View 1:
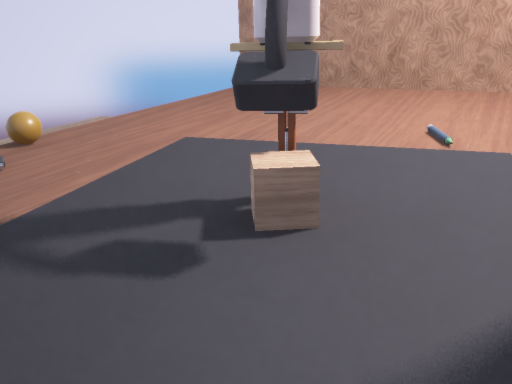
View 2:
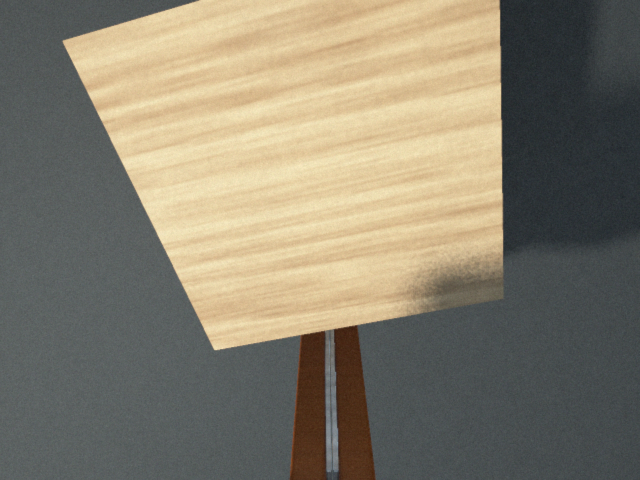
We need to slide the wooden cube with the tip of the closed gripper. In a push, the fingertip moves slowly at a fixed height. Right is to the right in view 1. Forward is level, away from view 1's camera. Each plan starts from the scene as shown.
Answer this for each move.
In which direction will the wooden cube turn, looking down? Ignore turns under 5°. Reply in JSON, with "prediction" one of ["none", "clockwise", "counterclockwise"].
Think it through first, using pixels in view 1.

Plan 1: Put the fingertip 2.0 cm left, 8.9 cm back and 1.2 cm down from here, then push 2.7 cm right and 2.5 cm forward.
Center of mass: [283, 188]
Path: [265, 228] to [302, 214]
Looking along the push, its line passes 2.0 cm right of the center of mass.
Pushing on the right turns it counterclockwise.
Answer: {"prediction": "counterclockwise"}

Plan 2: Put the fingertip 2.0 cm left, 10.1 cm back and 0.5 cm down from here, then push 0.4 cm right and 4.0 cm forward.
Center of mass: [283, 188]
Path: [266, 225] to [270, 204]
Looking along the push, its line passes 0.9 cm left of the center of mass.
Pushing on the left turns it clockwise.
Answer: {"prediction": "clockwise"}

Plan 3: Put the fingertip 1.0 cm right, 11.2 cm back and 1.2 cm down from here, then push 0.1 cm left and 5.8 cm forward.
Center of mass: [283, 188]
Path: [313, 240] to [303, 208]
Looking along the push, its line passes 1.5 cm right of the center of mass.
Pushing on the right turns it counterclockwise.
Answer: {"prediction": "counterclockwise"}
